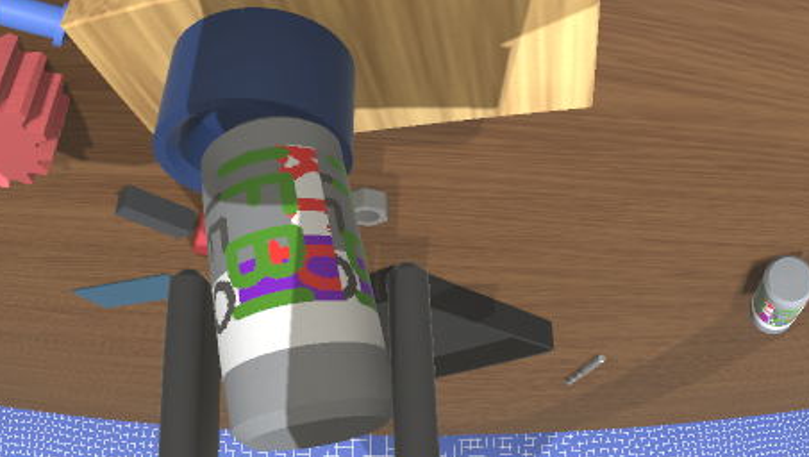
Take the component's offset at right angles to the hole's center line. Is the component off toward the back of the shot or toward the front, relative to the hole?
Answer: Toward the front

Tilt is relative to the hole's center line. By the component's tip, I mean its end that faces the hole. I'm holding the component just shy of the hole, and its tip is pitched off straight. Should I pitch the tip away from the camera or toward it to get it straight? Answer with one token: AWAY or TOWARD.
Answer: TOWARD

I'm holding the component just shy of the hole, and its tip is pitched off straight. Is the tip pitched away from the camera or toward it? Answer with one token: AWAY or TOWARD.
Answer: AWAY

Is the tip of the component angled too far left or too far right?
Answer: Too far left

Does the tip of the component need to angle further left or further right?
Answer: Further right

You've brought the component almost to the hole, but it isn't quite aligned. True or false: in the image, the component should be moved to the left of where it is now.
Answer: True
